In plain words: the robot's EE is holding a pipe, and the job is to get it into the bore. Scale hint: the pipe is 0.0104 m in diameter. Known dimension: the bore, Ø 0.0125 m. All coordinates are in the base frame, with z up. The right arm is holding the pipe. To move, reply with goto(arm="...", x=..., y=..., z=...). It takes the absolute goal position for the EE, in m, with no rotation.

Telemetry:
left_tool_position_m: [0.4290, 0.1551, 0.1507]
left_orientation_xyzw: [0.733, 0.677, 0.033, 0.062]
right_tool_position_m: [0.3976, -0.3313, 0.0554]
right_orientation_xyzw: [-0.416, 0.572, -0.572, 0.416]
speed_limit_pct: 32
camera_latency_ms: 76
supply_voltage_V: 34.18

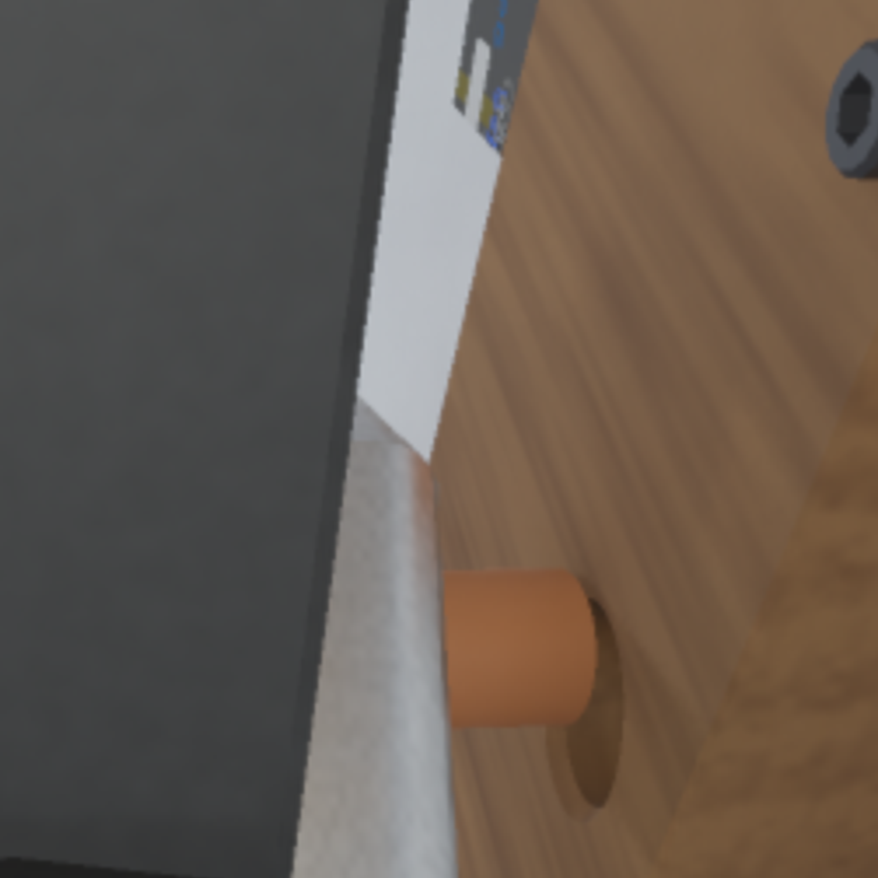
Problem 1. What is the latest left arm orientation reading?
[0.733, 0.677, 0.033, 0.062]
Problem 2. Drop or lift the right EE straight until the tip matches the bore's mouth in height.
goto(arm="right", x=0.3976, y=-0.3313, z=0.0546)
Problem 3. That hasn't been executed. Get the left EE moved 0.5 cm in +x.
goto(arm="left", x=0.4340, y=0.1551, z=0.1507)
